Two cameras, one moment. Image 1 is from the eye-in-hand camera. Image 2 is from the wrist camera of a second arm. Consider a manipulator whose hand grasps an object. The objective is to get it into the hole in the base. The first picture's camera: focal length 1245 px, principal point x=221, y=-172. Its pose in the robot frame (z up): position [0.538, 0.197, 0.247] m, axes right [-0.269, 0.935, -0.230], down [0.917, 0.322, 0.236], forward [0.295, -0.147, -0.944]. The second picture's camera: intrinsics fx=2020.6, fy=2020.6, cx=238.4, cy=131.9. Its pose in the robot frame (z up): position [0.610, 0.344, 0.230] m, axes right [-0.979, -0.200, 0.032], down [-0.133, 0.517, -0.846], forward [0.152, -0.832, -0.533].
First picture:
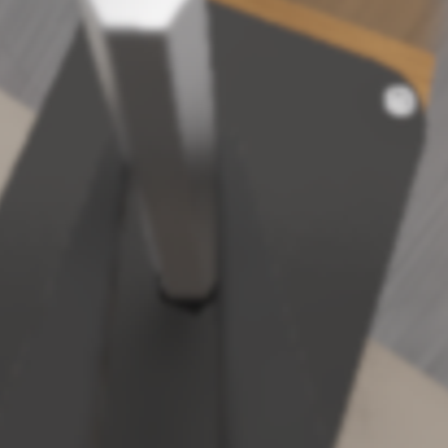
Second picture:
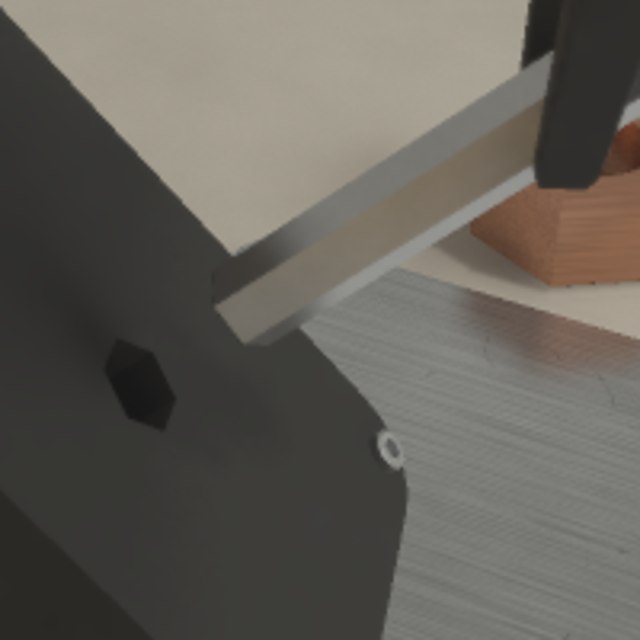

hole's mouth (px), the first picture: x=190, y=275
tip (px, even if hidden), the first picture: x=188, y=264
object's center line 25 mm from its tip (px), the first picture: x=179, y=211
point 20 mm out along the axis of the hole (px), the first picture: x=193, y=242
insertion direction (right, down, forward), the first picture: [-0.04, 0.51, 0.86]
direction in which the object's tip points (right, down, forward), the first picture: [0.02, 0.53, 0.85]
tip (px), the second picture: x=236, y=310
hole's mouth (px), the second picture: x=140, y=384
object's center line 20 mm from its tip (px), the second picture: x=395, y=210
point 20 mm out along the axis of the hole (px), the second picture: x=286, y=298
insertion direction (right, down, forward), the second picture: [-0.74, 0.48, 0.47]
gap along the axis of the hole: 15 mm
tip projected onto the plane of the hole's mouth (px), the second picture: x=129, y=373
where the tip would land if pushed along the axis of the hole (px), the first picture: x=186, y=287
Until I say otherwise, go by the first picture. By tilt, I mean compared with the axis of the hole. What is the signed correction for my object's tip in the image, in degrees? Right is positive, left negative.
-3°
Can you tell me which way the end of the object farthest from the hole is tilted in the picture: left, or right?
Left
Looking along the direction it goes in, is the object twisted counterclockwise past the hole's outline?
Yes.
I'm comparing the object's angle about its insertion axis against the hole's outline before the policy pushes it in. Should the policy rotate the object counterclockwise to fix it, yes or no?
No.
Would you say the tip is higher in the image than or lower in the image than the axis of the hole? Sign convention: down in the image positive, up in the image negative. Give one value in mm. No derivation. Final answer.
2
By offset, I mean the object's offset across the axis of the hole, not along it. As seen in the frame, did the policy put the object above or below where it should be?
Below
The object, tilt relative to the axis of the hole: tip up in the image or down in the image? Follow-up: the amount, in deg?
1° down
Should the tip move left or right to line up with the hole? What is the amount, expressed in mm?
1 mm right
